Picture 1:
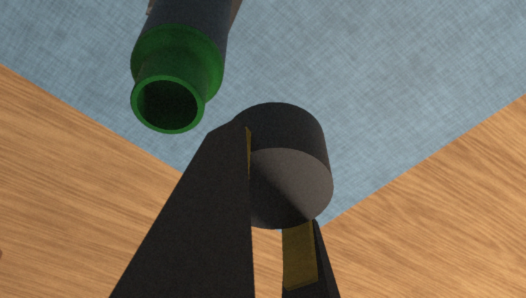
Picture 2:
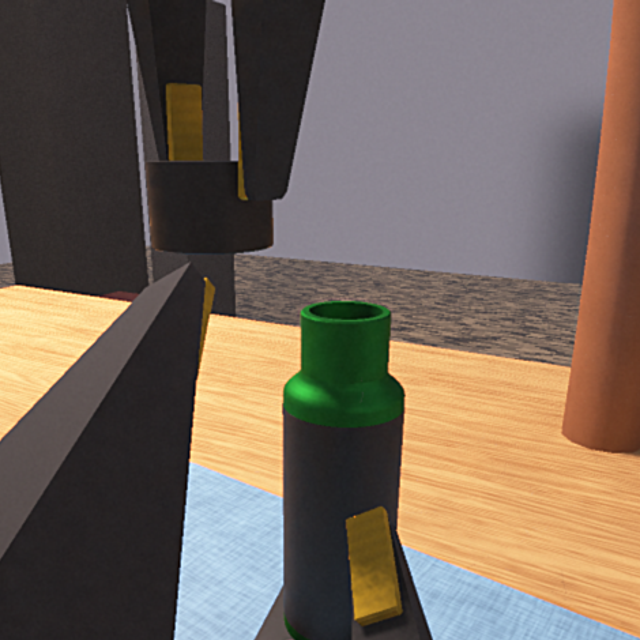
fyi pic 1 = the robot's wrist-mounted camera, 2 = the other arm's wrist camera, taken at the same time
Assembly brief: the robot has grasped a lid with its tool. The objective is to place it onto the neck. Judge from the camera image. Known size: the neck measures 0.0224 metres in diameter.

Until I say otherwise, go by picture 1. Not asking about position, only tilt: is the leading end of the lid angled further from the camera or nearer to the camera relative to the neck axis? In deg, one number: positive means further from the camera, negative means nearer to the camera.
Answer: 0
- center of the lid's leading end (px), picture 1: [273, 143]
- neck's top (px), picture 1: [167, 106]
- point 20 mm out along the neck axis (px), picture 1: [155, 148]
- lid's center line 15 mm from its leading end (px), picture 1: [275, 181]
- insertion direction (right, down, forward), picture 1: [-0.02, -0.64, 0.77]
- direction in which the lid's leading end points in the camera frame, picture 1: [-0.02, -0.64, 0.77]
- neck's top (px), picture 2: [345, 310]
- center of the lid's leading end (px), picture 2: [213, 245]
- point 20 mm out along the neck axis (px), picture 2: [348, 227]
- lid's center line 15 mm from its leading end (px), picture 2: [210, 179]
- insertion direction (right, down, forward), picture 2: [0.00, 0.94, 0.34]
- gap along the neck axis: 16 mm
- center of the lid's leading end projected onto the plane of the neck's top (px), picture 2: [216, 312]
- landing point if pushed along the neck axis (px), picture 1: [271, 110]
